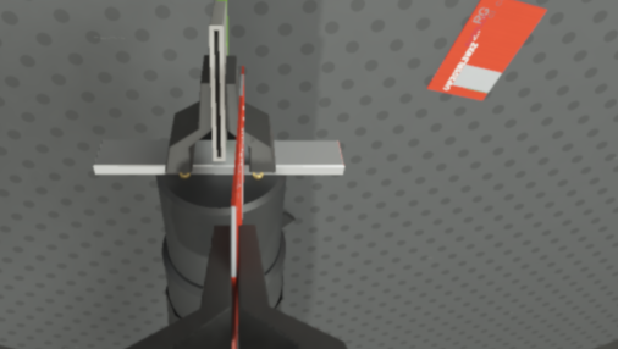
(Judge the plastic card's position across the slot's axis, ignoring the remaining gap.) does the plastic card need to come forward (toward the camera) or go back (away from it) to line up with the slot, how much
forward, 10 mm

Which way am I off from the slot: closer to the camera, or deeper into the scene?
Deeper into the scene.

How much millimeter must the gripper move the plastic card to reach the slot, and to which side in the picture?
10 mm to the left

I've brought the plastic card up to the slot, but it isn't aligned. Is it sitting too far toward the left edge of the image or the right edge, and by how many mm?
The right edge, 10 mm

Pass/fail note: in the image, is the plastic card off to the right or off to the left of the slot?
Off to the right

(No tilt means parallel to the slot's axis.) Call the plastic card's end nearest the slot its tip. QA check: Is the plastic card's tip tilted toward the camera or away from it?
The tip is tilted 3° away from the camera.

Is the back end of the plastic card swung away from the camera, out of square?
No
